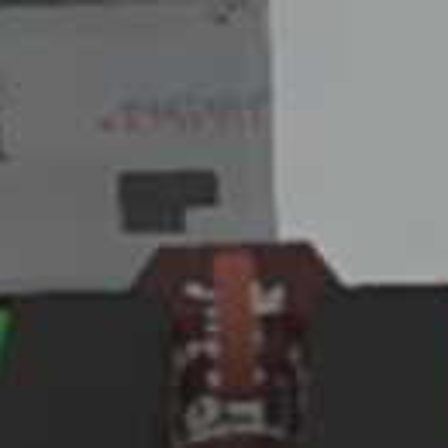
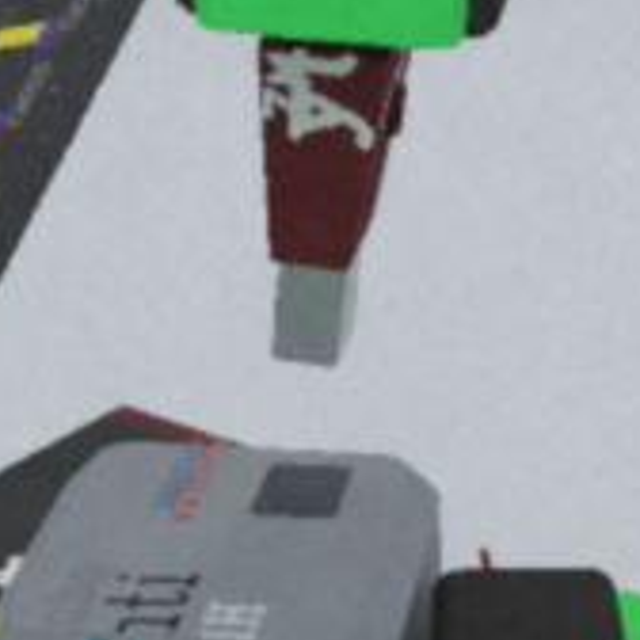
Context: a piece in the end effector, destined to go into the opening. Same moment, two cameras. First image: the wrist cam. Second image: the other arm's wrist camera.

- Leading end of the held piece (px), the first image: (233, 230)
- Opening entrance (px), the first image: (168, 202)
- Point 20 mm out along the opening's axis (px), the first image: (154, 305)
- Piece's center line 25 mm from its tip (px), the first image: (239, 413)
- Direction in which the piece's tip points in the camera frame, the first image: [-0.03, -0.28, 0.96]
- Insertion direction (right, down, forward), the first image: [0.01, -0.18, 0.98]
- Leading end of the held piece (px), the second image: (312, 345)
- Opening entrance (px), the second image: (302, 490)
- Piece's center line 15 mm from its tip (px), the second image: (337, 87)
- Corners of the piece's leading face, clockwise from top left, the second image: (287, 322), (354, 332), (338, 369), (268, 359)
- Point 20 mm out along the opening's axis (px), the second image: (294, 141)
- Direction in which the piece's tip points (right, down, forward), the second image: [-0.09, 0.98, 0.20]
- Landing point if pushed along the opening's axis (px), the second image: (314, 456)
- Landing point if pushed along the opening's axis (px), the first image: (234, 199)
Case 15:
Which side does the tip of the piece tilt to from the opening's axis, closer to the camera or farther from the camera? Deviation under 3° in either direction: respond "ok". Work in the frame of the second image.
ok
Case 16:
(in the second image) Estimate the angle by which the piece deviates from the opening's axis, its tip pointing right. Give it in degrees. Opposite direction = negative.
-6
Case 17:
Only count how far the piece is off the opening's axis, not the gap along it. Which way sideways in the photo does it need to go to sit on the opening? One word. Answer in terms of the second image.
left
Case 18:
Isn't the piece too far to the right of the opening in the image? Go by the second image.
Yes
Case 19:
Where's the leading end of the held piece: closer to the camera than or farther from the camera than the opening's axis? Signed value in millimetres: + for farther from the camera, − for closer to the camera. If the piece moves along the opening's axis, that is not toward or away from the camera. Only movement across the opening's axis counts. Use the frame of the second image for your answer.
4.7
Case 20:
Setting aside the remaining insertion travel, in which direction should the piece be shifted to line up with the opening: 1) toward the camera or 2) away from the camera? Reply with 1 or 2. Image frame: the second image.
1
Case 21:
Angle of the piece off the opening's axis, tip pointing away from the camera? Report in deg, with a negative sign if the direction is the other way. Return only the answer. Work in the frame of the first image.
-6
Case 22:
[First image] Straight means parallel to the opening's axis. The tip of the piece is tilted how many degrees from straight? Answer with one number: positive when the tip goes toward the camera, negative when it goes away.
+6°
